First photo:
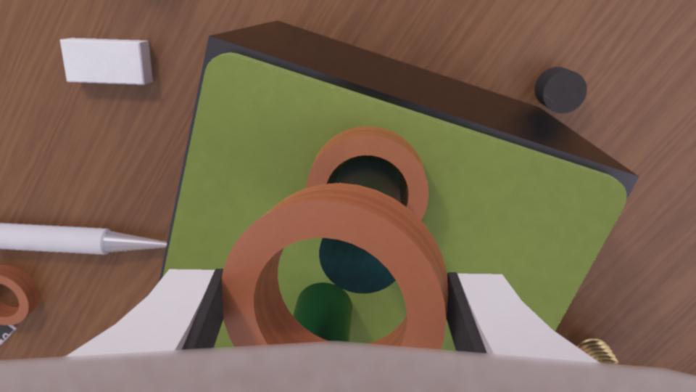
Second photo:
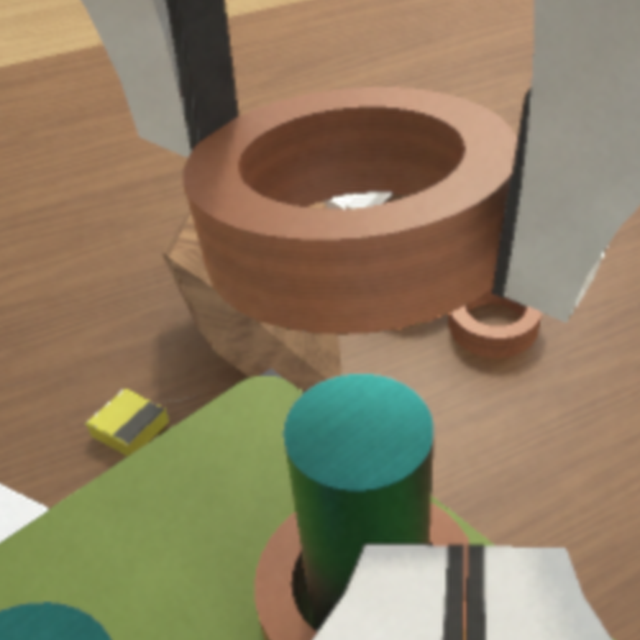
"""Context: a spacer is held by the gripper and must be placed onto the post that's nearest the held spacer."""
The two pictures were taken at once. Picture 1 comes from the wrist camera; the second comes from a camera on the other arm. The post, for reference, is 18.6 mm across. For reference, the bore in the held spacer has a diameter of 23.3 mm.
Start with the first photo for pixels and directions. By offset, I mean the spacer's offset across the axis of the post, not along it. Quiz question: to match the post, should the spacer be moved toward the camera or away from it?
Away from it
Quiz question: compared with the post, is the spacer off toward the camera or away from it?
Toward it
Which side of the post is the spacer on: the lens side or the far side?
the lens side
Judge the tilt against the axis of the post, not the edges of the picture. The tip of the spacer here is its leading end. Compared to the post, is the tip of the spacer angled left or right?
Right.
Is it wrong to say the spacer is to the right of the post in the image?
Yes
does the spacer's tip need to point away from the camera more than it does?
no
